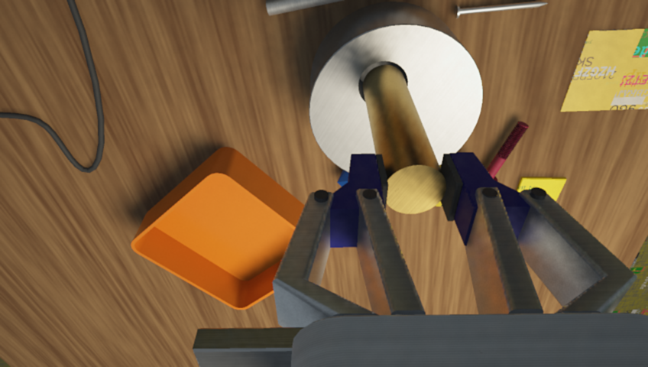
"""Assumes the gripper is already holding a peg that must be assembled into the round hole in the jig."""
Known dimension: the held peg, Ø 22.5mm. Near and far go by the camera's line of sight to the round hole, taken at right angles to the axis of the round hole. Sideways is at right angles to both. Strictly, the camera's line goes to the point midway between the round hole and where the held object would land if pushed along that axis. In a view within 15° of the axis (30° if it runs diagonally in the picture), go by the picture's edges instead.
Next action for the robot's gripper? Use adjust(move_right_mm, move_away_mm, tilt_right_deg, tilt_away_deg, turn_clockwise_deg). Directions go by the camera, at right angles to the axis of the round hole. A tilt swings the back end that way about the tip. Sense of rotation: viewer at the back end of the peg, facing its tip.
adjust(-0.3, 0.2, 0, 0, 0)

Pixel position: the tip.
[383, 84]

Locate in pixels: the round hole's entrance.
[383, 85]

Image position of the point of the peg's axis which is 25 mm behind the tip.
[389, 106]

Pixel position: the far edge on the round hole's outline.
[389, 106]

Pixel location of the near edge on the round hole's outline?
[376, 62]

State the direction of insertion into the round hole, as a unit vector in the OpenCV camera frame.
[-0.01, -0.61, 0.79]

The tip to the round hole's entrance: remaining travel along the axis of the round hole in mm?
0.2 mm

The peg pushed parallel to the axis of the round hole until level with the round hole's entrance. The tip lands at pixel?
[383, 84]

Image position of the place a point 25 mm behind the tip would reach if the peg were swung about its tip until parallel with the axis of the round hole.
[389, 106]
